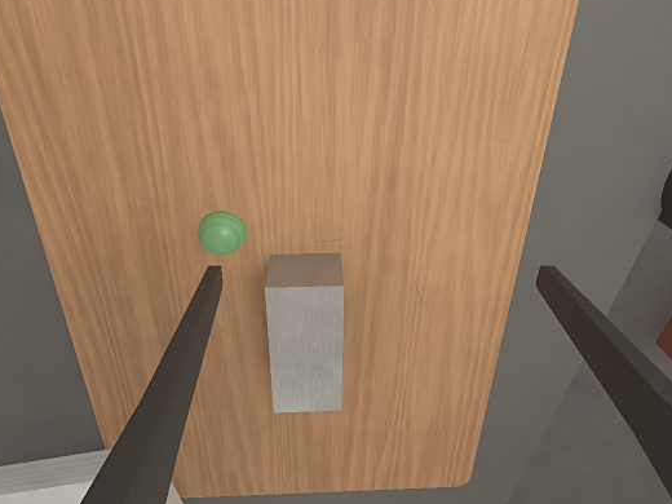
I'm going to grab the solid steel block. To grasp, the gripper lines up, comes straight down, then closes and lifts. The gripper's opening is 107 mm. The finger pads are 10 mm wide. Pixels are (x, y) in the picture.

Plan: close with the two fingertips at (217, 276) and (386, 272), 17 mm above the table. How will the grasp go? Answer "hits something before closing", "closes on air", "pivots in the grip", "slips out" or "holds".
pivots in the grip
